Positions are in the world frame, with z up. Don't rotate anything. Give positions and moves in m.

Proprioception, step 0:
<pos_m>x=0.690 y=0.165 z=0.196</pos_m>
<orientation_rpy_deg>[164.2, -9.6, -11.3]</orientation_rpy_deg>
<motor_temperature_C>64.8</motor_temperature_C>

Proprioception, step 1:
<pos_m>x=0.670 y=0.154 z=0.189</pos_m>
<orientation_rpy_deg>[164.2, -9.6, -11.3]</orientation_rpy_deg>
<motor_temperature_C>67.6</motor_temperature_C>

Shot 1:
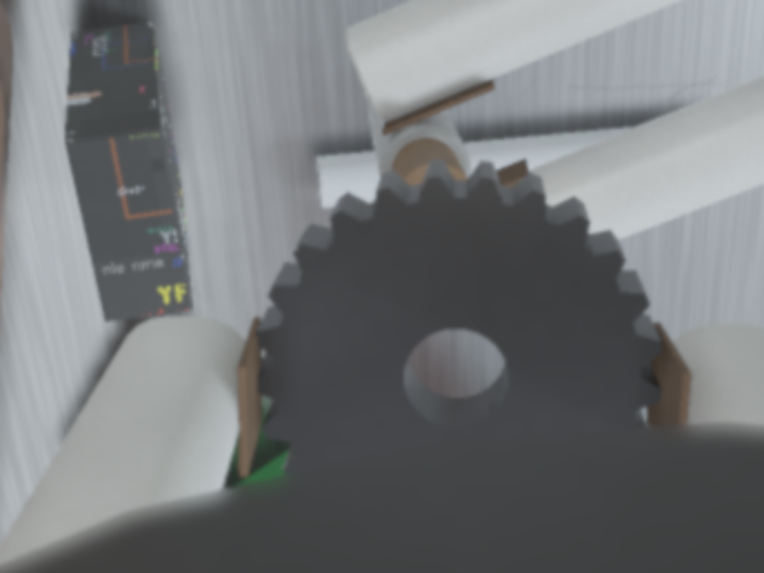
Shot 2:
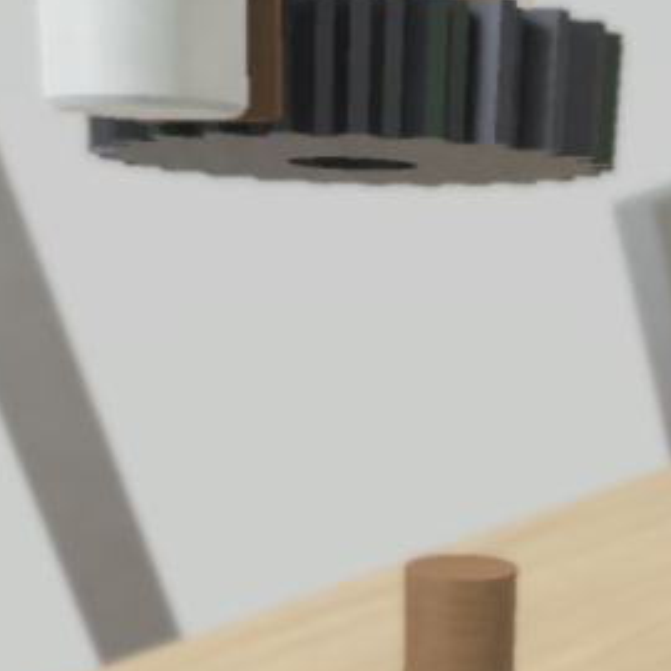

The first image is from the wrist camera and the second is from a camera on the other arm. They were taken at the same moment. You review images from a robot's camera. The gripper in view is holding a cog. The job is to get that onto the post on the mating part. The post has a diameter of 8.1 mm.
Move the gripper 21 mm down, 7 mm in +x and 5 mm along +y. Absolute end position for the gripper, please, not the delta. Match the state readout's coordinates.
x=0.677 y=0.159 z=0.168
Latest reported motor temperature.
67.6 C
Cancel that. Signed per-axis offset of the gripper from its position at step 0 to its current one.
x=-0.020 y=-0.011 z=-0.007
